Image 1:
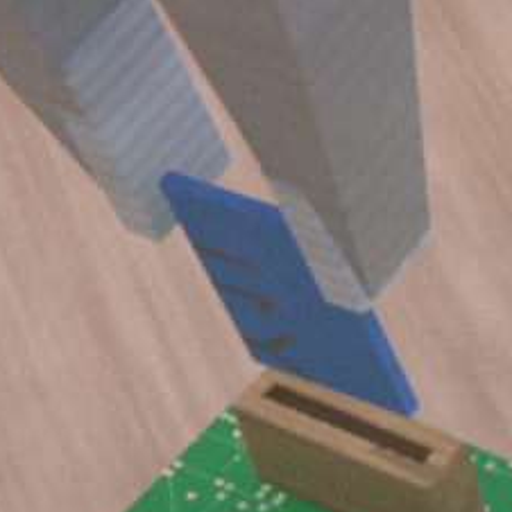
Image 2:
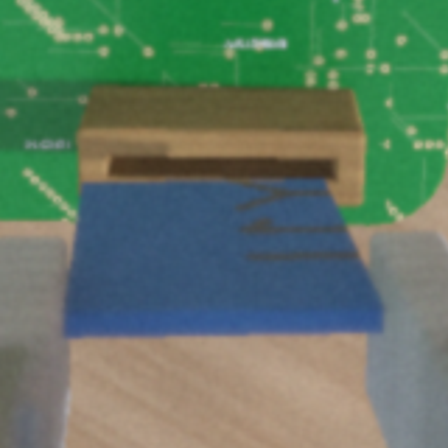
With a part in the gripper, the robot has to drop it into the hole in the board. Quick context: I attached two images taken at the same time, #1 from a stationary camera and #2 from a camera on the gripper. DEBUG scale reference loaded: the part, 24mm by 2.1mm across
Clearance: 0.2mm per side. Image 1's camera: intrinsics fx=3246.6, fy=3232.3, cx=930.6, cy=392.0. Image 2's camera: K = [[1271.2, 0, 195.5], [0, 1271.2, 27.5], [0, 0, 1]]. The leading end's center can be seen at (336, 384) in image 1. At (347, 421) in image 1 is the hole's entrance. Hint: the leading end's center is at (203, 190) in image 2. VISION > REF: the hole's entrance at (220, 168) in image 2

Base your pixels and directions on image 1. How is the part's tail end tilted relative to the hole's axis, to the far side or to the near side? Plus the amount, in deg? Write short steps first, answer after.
If it were straight, the part would be seen about 46° from end-on
It's seen about 45° from end-on
Its tail end leans 46 - 45 = 1° to the near side, so its leading end points to the far side
So: near side, 1 degree
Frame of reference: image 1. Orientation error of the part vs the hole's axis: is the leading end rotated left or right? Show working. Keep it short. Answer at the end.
Leading end at (336, 384)
30 mm back along its center line: (248, 214)
If it were straight, that would be at (281, 199)
The difference has a component of 35.6 px left
At about 9.13 px/mm, that's 35.6 / 9.13 = 3.9 mm
Its tail end leans asin(3.9 / 30) = 7° that way, so its leading end points right
So: right
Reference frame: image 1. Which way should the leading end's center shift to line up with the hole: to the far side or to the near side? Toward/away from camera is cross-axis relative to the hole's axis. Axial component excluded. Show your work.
Image 1: leading end at (336, 384), hole at (347, 421)
Image 2: leading end at (203, 190), hole at (220, 168)
Let g be the gap along the axis, d the offset away from image 1's camera, and s the offset to the right in image 1
s ≈ 0.0 mm
In image 1 it looks 4.6 mm out along the axis: 0.71 g + 0.71 d = 4.6
In image 2 it looks -1.6 mm across the axis (right is positive): 0.77 d - 0.64 s = -1.6
Solving: g = 8.6 mm, d = -2.1 mm
So: far side
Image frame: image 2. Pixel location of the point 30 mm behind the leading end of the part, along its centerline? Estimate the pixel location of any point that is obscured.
(222, 312)
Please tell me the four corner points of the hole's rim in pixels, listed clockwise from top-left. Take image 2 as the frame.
(105, 156), (336, 159), (335, 181), (106, 178)
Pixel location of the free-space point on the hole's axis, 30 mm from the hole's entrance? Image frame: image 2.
(216, 312)
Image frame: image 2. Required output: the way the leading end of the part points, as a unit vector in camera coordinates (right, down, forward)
[-0.04, -0.18, 0.98]
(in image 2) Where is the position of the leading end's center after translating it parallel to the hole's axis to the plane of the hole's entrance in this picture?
(205, 156)
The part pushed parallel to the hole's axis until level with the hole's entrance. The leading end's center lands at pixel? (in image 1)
(351, 433)
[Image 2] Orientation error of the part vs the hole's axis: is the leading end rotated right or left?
left
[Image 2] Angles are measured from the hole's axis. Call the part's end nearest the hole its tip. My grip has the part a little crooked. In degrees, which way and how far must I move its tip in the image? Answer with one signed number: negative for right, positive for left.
-4°
